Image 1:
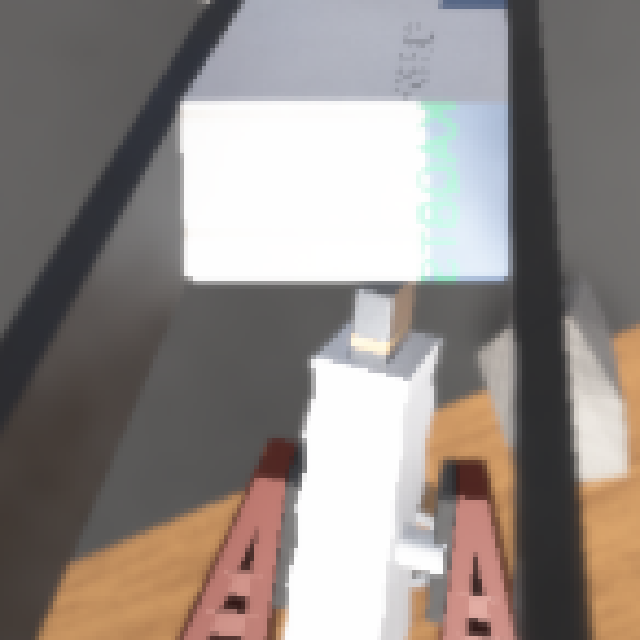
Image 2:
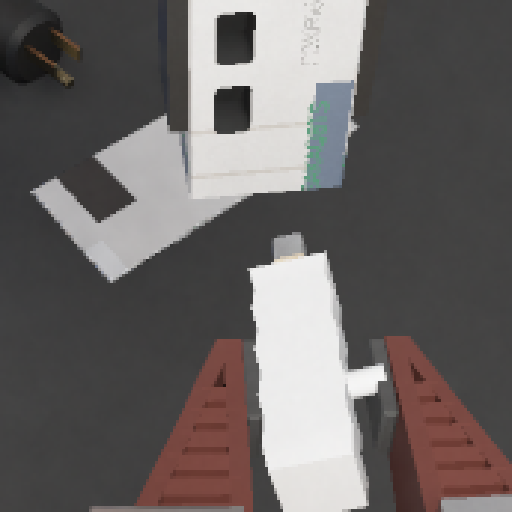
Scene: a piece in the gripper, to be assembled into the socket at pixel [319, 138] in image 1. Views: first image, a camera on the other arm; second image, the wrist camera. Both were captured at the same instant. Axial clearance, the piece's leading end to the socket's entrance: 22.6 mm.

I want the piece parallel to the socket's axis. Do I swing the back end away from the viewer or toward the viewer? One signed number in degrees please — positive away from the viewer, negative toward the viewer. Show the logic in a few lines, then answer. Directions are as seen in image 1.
Tip at (387, 279)
30 mm back along its center line: (357, 542)
If it were straight, that would be at (390, 510)
The difference has a component of 33.7 px toward the viewer
At about 6.5 px/mm, that's 33.7 / 6.5 = 5.2 mm
Its back end leans asin(5.2 / 30) = 10° that way, so its tip points away from the viewer
So: 10

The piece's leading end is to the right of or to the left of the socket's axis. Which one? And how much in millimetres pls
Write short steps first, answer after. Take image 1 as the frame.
Tip at (387, 279), socket at (319, 138)
Gap along the axis ≈ 22.6 mm
Pushed straight in, it lands at (385, 97)
Its miss has a component of 66.7 px to the right
Scale that way ≈ 8.97 px/mm
Offset = 66.7 / 8.97 = 7.4 mm
So: Right, 7.4 mm

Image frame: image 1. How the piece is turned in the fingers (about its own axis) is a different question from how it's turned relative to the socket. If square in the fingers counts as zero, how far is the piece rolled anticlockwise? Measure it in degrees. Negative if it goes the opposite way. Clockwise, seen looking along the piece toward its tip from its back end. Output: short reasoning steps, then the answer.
Across its tip, its midline runs from (369, 276) to (405, 283)
Square in the fingers, that would run from (368, 277) to (406, 281)
So it's rolled about 16° anticlockwise
So: 16

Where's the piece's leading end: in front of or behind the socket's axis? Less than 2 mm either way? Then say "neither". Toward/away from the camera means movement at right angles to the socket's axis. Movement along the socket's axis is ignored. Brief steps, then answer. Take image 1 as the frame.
Image 1: tip at (387, 279), socket at (319, 138)
Image 2: tip at (292, 256), socket at (233, 110)
Let g be the gap along the axis, d the offset away from image 1's camera, and s the offset to the right in image 1
s ≈ 7.4 mm
In image 1 it looks 16.5 mm out along the axis: 0.9 g - 0.43 d + 0.01 s = 16.5
In image 2 it looks 23.9 mm out along the axis: 0.7 g + 0.68 d + 0.21 s = 23.9
Solving: g = 22.8 mm, d = 9.4 mm
So: Behind
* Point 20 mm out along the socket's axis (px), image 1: (322, 311)
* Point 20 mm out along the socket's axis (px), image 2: (252, 202)
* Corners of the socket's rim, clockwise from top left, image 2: (215, 88), (252, 85), (250, 131), (214, 134)
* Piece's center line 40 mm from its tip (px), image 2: (316, 459)
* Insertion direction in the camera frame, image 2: [-0.11, -0.73, 0.67]
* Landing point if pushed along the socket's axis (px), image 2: (267, 152)

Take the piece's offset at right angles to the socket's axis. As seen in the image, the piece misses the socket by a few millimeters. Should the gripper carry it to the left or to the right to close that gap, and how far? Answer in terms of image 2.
To the left, 4.0 mm
